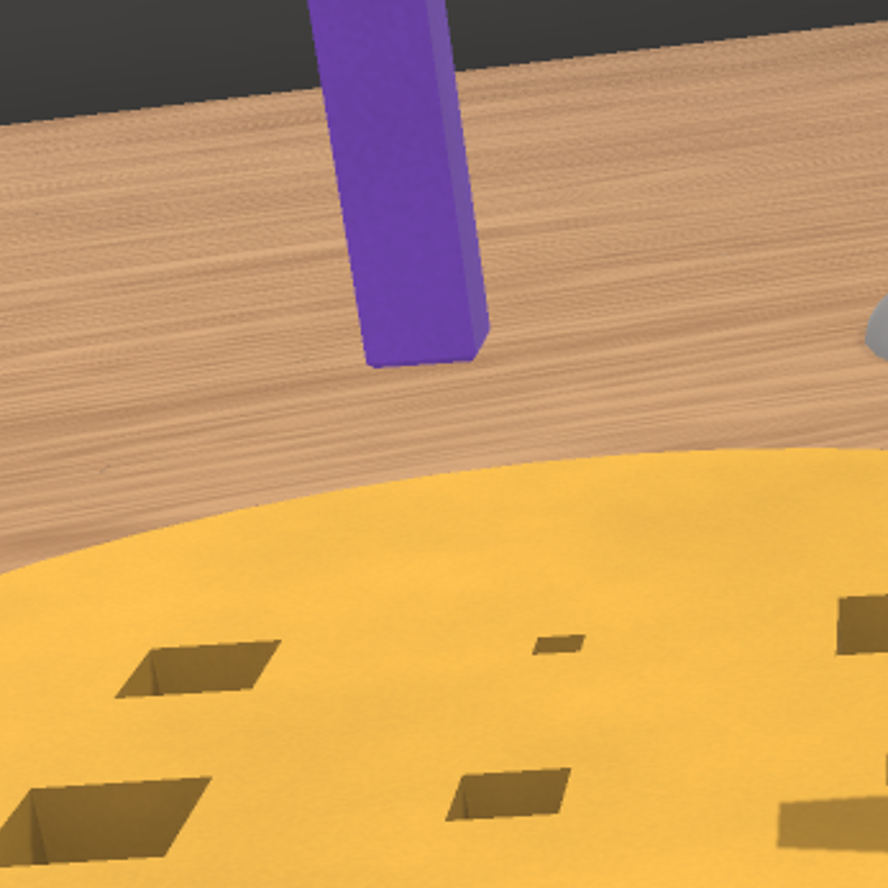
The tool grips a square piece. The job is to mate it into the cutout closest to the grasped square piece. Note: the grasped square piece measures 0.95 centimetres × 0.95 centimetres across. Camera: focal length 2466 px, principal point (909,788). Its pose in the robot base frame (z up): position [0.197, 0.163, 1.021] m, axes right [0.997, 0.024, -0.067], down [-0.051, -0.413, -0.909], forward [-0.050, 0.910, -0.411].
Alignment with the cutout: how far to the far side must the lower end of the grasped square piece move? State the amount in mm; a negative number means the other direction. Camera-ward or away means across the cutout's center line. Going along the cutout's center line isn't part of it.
3
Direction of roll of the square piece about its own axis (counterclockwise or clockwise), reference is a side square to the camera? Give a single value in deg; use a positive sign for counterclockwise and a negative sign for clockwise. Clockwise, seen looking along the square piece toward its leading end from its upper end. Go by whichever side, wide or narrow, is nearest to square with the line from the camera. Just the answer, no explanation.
-11
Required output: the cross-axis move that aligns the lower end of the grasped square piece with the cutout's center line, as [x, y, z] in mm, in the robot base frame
[0.4, 3.3, 0.0]
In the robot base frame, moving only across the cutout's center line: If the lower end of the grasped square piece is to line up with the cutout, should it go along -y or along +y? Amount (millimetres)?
3 mm +y
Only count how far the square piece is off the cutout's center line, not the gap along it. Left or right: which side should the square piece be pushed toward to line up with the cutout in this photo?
right
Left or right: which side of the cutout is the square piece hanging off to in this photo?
left
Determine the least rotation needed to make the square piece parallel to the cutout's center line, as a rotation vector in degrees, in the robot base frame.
[0, 0, 0]
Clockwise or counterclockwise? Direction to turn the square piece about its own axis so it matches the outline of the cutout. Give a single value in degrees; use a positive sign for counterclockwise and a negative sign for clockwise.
-1
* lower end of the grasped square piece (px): (430,352)
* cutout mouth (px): (509,794)
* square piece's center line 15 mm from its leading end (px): (404,181)
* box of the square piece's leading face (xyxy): [374, 337, 484, 368]
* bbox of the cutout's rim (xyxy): [444, 767, 571, 821]
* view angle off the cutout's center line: 67°
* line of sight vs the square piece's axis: 77°
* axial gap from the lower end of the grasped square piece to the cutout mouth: 44 mm
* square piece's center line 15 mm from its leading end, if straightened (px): (404,181)
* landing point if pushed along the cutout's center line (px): (498,808)
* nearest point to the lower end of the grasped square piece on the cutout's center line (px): (443,343)
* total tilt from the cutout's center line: 0°
